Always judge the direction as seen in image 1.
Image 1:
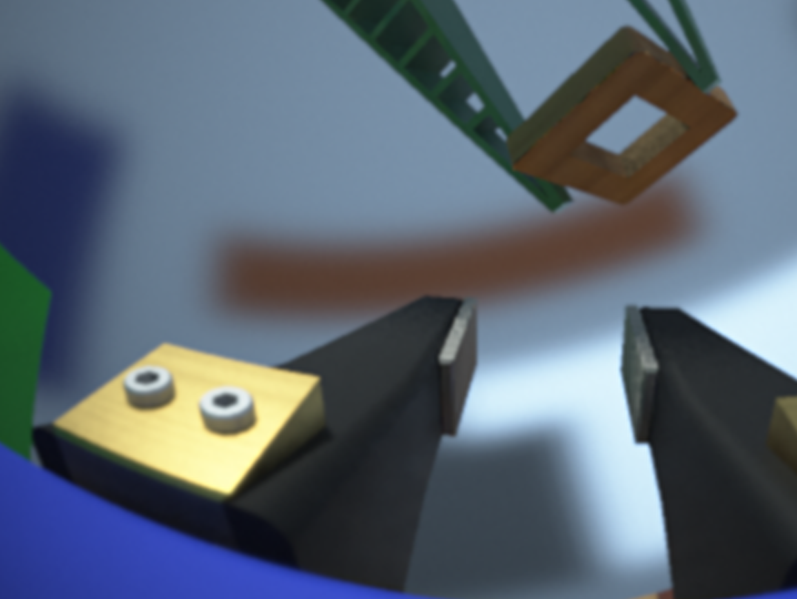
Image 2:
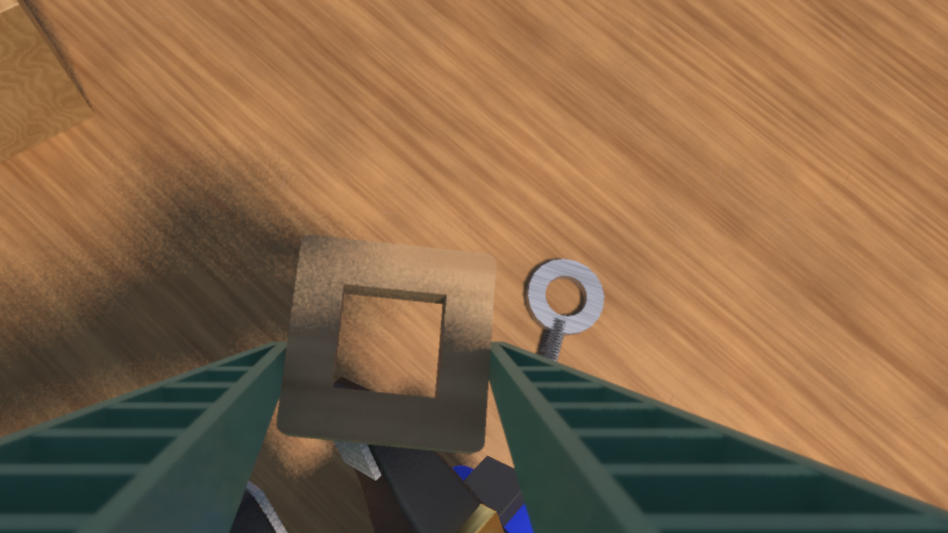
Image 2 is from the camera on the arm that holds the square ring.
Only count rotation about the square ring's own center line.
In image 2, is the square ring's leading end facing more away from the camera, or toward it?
away
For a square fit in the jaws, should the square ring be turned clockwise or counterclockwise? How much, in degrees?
5 degrees clockwise
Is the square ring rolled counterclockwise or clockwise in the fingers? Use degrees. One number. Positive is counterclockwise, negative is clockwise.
5
